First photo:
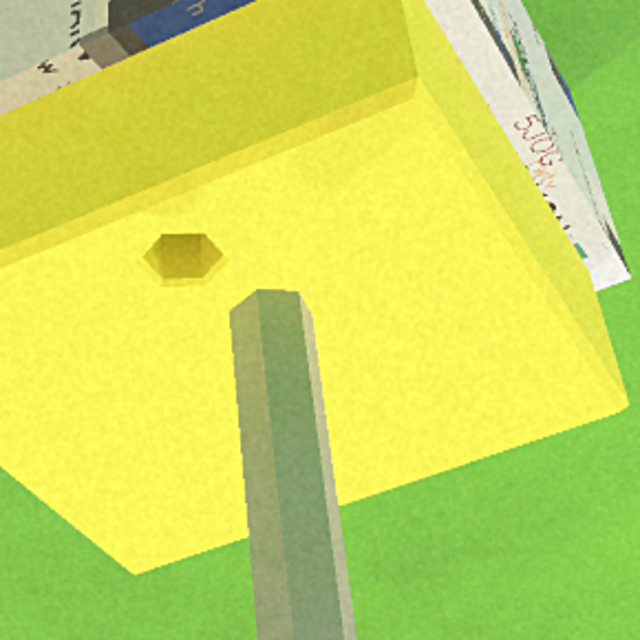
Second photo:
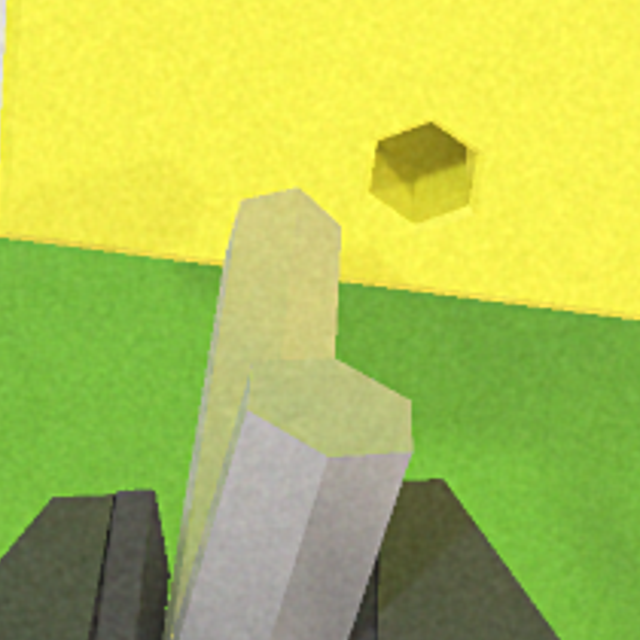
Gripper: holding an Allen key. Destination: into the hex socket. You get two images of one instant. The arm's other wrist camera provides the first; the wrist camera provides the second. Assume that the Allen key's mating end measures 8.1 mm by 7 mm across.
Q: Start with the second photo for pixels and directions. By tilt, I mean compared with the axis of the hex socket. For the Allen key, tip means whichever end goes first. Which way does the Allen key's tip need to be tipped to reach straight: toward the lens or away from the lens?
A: Toward the lens, by 2°.
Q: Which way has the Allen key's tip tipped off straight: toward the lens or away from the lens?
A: Away from the lens, by 2°.
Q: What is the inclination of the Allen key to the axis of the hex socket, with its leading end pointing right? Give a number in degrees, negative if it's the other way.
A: 0
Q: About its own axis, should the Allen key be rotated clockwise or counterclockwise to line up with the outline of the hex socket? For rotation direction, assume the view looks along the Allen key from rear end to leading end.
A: Counterclockwise
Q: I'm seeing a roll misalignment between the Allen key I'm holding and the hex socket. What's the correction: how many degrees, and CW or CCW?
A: 8° CCW
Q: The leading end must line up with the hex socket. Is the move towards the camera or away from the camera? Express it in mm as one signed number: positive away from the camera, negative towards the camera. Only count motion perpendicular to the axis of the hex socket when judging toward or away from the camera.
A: 0.2
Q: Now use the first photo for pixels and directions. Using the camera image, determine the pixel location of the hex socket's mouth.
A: (183, 260)
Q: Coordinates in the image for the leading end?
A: (270, 308)
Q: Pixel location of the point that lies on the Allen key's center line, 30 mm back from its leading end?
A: (304, 616)
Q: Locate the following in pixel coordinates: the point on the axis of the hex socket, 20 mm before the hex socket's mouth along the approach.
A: (191, 430)
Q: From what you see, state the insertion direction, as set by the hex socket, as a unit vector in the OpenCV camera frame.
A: [-0.06, -0.67, 0.74]
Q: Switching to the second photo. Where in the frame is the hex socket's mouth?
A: (422, 177)
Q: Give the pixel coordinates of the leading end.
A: (283, 236)
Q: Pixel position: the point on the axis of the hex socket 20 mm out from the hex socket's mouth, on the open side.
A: (423, 320)
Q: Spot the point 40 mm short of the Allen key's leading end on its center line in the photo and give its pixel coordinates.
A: (244, 590)
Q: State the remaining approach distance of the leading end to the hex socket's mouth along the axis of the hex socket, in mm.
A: 10.3 mm
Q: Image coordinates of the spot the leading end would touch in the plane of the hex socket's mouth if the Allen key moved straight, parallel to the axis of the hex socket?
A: (292, 167)
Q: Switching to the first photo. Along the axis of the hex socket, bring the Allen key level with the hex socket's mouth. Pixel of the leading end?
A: (261, 224)
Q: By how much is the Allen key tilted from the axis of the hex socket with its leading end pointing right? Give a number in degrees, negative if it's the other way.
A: -1
